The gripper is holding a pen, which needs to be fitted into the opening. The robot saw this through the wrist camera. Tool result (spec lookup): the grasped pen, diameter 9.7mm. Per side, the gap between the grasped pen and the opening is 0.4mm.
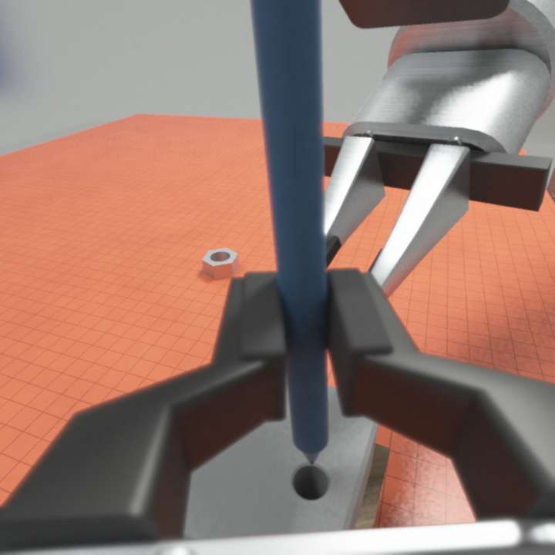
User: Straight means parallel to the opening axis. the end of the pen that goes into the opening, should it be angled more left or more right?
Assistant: left
